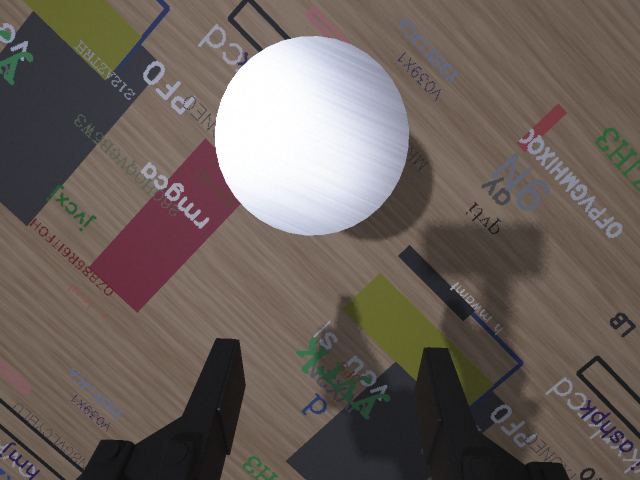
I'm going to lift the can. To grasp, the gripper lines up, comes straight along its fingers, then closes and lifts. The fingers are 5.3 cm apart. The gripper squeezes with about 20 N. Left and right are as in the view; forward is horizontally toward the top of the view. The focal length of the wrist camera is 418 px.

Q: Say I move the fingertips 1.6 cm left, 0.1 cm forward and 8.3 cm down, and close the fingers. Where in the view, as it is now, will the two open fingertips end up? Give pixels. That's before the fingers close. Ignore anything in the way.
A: (248, 285) and (354, 289)

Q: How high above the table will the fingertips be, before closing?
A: 6.6 cm

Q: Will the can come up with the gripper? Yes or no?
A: No

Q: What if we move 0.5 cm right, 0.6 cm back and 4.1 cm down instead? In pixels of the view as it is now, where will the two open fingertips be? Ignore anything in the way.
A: (279, 330) and (411, 336)

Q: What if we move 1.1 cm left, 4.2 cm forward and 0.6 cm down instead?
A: (208, 222) and (384, 228)

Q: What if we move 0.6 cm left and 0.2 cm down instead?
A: (226, 360) and (398, 367)

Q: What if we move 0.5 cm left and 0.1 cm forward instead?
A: (228, 358) and (403, 366)

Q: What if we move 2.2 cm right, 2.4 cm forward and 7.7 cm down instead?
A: (322, 243) and (435, 246)

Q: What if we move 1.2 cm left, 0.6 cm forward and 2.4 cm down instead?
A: (225, 315) and (372, 321)

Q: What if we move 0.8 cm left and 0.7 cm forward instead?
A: (216, 341) and (392, 349)
